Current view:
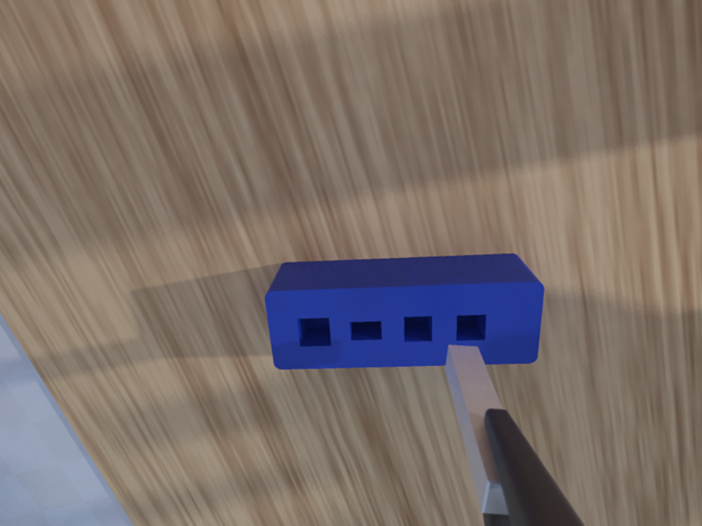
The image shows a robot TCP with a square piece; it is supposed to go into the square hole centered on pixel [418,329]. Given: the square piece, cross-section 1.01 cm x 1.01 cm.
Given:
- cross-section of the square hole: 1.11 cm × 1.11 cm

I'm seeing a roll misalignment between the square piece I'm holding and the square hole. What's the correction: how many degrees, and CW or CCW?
6° CCW
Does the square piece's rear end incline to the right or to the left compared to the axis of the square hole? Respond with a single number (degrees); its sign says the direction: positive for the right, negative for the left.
0
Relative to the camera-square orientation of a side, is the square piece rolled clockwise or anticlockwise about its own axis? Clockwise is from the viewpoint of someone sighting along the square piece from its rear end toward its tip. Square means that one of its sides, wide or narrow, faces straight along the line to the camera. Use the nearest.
clockwise
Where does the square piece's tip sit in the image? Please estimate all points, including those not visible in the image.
(460, 357)
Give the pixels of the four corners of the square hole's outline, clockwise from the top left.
(403, 317), (432, 316), (432, 341), (404, 342)
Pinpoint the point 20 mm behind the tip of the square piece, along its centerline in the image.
(472, 392)
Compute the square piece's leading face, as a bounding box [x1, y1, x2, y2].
[446, 345, 475, 369]
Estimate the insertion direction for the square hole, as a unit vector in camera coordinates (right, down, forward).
[0.05, -0.36, 0.93]
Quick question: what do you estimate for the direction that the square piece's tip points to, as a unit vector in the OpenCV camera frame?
[0.05, -0.36, 0.93]
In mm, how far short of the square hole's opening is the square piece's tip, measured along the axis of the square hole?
22 mm
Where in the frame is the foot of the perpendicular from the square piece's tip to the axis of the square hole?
(423, 359)
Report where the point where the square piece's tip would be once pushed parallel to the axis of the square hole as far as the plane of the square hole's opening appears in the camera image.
(451, 327)
